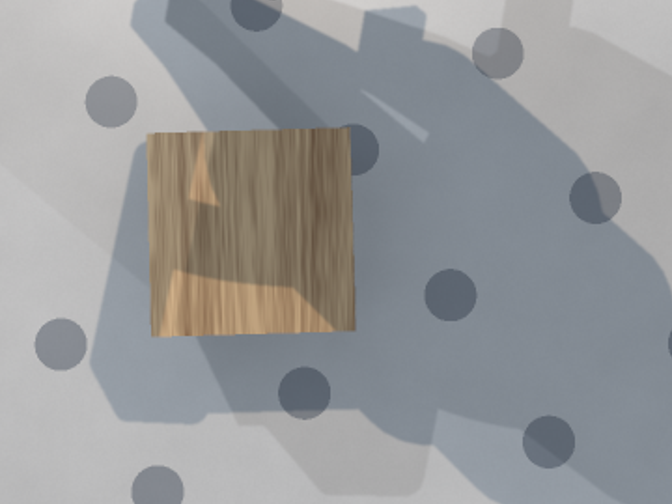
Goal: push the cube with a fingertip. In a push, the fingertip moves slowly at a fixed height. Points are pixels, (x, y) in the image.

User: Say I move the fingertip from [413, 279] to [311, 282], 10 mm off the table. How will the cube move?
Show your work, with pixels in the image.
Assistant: In the image, it goes mostly left.
The center of mass is at [261, 233]. Projected to the push's height, it's at [266, 233].
The push's line passes below the center of mass.
Pushing left, below the center of mass, turns it clockwise.
Answer: It slides, and turns clockwise by about 20° (seen from above).
